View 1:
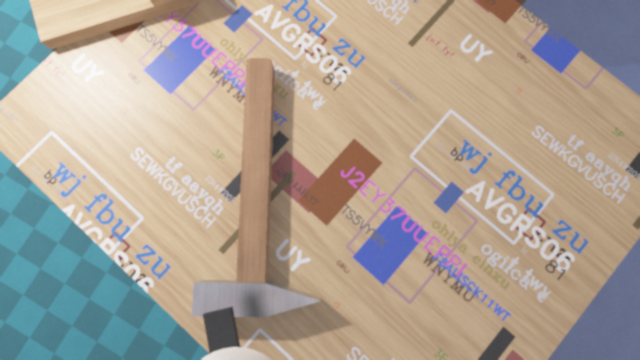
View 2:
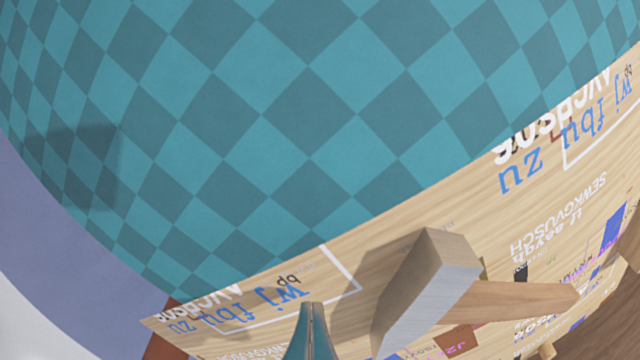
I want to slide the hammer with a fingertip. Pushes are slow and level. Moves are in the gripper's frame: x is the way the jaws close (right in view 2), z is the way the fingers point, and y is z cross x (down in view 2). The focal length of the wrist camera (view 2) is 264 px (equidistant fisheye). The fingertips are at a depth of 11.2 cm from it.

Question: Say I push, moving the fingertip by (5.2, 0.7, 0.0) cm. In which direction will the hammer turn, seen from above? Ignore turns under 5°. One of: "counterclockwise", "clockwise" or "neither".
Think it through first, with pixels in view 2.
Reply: The push goes from (311, 304) to (414, 308).
In view 2, it goes mostly right.
The center of mass is at (431, 301). Projected to the push's height, it's at (434, 307).
The push's line passes through the center of mass.
Pushing right, through the center of mass, slides it with almost no turn.
Answer: neither

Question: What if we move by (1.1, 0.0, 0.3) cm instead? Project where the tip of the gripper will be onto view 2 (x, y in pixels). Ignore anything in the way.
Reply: (335, 300)

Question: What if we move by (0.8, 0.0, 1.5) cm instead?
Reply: (327, 281)

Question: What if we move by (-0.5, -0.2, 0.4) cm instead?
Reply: (302, 295)
